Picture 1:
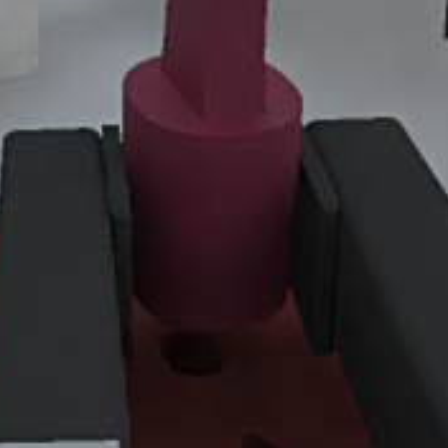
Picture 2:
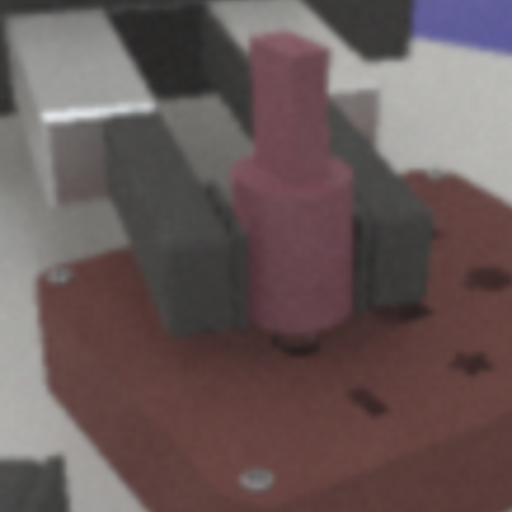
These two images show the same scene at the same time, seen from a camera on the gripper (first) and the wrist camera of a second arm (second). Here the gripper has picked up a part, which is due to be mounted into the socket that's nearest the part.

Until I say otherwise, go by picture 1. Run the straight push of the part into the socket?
No. Tilt the part's top 3° away from the camera, pivoting on its bottom. Shift the part 1.0 mm left and 2.2 mm towards the camera. Then slide it straight in.
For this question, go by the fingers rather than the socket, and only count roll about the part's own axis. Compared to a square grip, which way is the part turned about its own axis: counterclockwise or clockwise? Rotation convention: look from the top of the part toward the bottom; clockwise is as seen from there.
counterclockwise
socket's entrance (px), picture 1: (192,350)
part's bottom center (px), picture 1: (201,319)
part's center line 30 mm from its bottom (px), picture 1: (211,82)
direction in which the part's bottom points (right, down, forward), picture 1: [0.03, 0.90, 0.42]
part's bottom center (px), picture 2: (293,336)
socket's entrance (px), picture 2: (296,341)
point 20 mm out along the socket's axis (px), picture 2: (299,236)
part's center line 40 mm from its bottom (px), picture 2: (290,102)
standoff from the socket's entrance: 2.6 mm
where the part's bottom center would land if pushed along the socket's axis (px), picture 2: (293,349)
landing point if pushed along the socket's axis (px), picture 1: (201,339)
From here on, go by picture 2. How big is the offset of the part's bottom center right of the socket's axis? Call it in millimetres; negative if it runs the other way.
-0.5
